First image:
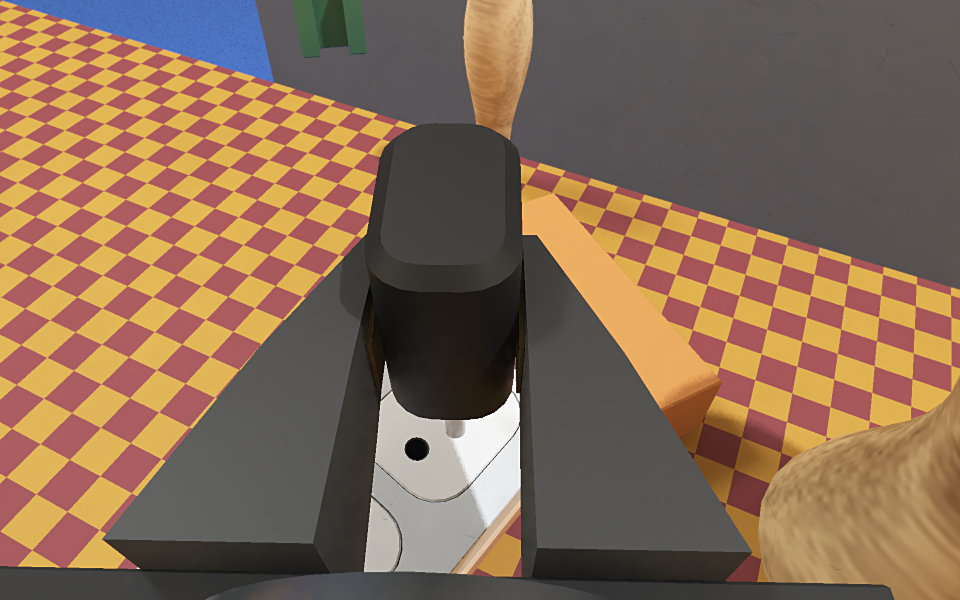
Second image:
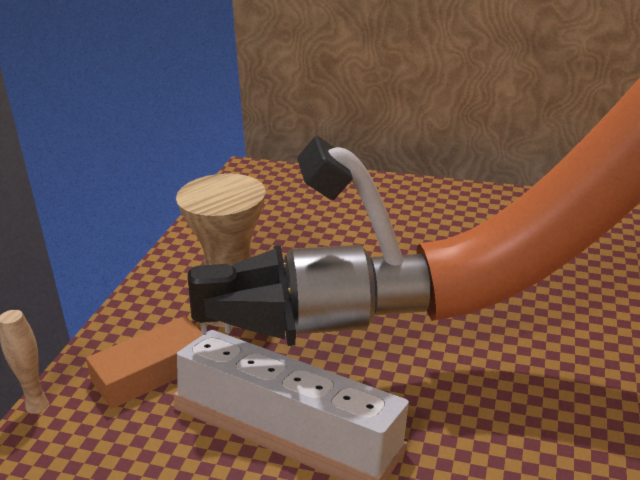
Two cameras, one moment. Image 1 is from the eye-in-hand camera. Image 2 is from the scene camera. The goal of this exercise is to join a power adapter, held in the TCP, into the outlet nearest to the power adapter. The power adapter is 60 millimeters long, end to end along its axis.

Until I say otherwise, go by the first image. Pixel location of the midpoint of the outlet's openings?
(443,421)
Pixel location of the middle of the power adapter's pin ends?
(457,391)
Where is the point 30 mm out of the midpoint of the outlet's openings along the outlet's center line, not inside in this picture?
(460,359)
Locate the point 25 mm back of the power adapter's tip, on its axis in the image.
(453,324)
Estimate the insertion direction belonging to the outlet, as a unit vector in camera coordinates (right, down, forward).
[-0.16, 0.57, 0.81]
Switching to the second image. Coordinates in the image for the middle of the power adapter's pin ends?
(216,332)
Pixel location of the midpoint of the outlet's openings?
(216,349)
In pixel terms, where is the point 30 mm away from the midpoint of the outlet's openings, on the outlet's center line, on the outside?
(217,316)
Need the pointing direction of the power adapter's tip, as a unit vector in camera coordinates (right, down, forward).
[-0.02, 0.84, 0.54]
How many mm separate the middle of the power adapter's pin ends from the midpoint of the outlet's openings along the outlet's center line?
15 mm
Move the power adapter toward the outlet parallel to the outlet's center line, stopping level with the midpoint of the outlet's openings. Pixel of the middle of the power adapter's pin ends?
(216,348)
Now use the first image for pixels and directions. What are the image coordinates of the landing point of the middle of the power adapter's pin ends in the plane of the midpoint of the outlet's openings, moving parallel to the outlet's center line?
(449,419)
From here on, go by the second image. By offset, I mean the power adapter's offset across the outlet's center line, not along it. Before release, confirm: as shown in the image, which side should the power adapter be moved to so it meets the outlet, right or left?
Right
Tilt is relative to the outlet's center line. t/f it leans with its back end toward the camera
true
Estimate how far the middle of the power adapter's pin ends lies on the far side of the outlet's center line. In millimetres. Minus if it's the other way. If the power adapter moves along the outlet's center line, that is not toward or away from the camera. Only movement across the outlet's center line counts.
1
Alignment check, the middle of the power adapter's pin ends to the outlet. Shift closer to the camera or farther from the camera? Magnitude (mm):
1 mm closer
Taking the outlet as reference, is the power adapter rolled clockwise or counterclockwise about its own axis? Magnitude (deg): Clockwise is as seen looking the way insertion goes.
37.9 deg counterclockwise
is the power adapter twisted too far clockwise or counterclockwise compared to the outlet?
counterclockwise
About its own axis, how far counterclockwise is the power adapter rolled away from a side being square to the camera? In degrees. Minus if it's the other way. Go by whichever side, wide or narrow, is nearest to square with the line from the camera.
-0.9
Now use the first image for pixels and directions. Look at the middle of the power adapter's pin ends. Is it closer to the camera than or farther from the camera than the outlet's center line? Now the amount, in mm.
1 mm farther
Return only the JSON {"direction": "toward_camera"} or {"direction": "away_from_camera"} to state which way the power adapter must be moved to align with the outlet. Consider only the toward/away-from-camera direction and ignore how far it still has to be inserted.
{"direction": "toward_camera"}
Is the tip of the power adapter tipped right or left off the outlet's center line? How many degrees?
9.7 deg right
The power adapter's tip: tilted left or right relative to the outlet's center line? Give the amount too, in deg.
9.7 deg right
